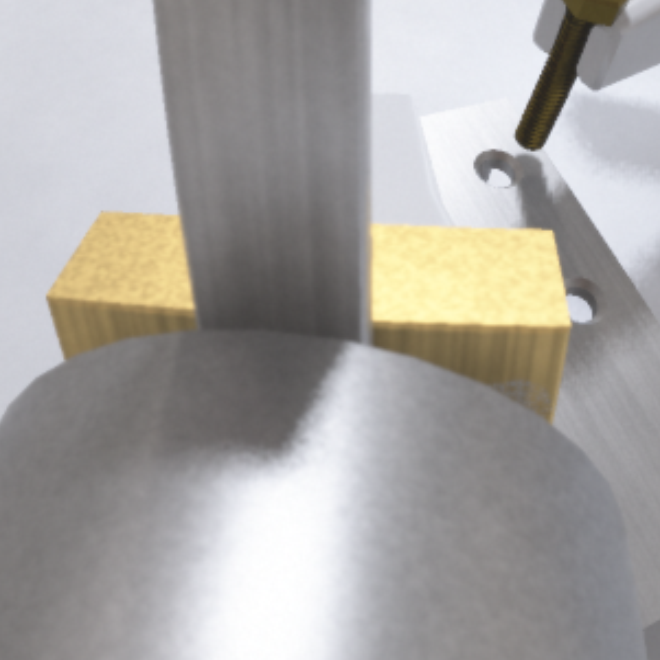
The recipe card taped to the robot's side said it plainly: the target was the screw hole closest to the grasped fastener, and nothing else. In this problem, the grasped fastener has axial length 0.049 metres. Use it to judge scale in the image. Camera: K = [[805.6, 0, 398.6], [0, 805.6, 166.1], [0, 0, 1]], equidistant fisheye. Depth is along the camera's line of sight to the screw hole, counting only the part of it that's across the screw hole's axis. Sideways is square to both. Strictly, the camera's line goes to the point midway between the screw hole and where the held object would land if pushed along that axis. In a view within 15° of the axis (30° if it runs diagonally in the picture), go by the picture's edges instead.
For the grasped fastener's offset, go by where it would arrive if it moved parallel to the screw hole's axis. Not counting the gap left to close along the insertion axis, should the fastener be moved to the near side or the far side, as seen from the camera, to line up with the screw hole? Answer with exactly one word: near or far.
near
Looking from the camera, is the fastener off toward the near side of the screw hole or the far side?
Far side
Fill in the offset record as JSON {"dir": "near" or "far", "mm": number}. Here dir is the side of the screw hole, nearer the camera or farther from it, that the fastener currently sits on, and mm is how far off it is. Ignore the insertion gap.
{"dir": "far", "mm": 8.5}
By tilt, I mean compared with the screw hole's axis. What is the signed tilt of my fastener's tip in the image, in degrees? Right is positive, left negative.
-3°
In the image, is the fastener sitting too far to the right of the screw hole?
Yes
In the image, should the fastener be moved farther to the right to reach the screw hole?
No
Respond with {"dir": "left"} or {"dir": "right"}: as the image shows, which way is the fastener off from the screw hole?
{"dir": "right"}
